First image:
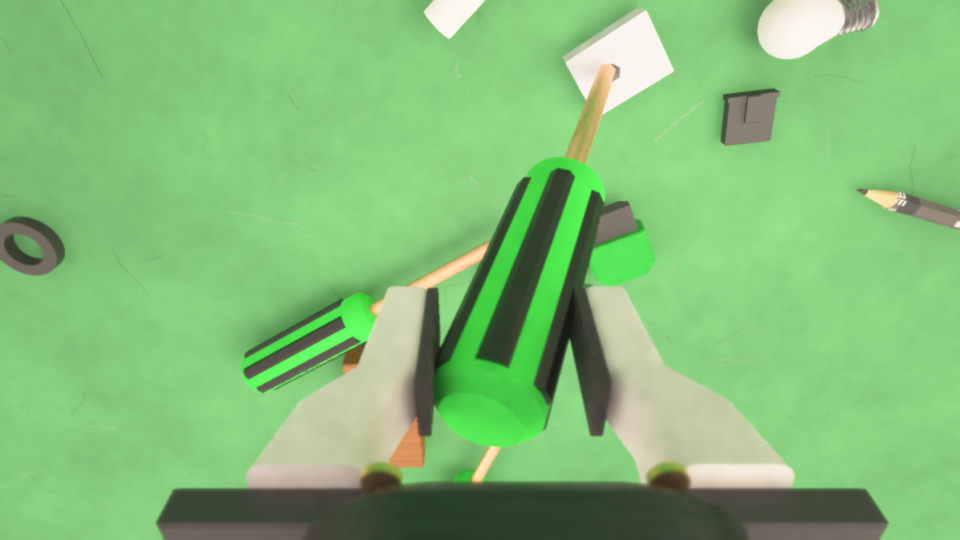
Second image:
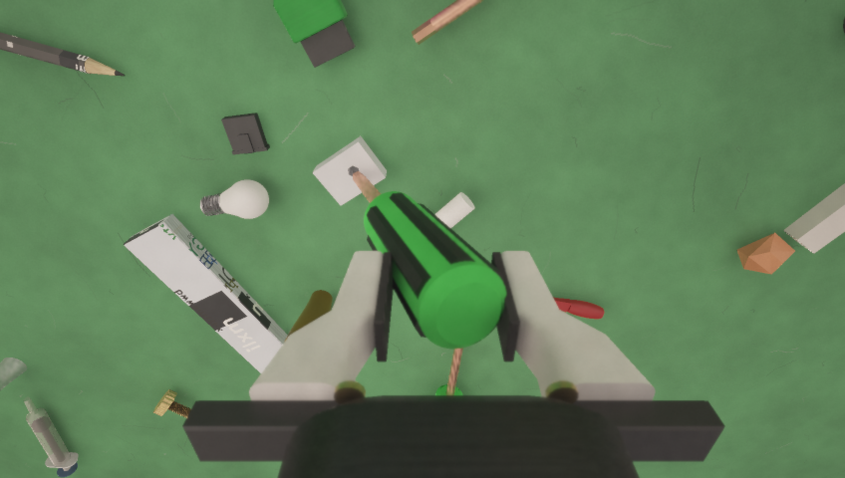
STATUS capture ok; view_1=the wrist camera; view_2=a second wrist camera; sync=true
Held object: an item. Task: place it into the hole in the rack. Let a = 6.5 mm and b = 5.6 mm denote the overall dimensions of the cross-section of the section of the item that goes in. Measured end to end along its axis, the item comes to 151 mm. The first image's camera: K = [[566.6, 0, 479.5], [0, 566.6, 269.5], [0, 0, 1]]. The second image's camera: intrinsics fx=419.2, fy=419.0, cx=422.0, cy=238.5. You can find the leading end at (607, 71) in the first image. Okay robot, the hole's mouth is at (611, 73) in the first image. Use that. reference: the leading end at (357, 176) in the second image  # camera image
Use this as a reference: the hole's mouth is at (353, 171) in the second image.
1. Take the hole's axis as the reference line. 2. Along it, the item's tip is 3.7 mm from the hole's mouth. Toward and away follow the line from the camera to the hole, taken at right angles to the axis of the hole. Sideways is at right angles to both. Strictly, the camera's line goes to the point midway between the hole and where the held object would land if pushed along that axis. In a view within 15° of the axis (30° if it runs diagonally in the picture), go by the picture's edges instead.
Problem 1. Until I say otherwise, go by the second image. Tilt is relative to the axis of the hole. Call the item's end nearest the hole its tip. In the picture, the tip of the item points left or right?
left
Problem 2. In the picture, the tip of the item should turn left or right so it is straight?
right
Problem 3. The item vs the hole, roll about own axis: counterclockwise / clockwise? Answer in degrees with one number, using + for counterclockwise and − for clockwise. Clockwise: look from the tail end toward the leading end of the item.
-14.3
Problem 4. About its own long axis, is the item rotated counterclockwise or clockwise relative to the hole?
Clockwise
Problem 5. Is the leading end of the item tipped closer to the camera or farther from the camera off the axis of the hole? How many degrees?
17.0° farther
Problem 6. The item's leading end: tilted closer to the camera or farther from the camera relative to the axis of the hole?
Farther
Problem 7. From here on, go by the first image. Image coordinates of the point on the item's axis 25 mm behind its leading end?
(595, 102)
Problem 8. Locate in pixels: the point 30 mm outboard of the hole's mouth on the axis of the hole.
(630, 94)
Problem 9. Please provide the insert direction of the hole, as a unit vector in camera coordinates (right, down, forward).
[0.00, -0.53, 0.85]
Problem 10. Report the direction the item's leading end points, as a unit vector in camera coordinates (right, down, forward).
[0.30, -0.65, 0.69]
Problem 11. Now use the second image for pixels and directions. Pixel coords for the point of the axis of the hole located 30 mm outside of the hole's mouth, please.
(345, 195)
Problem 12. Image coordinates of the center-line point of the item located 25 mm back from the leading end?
(366, 187)
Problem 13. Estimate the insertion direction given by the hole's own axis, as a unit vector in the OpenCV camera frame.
[0.00, -0.53, 0.85]
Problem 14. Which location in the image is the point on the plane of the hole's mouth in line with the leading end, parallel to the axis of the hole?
(358, 174)
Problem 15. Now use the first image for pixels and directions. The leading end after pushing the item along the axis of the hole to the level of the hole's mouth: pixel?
(605, 68)
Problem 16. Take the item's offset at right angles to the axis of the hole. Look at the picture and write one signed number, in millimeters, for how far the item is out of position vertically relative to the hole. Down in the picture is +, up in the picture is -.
-1.5 mm
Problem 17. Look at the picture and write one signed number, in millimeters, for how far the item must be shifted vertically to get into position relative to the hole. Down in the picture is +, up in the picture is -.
+1.5 mm
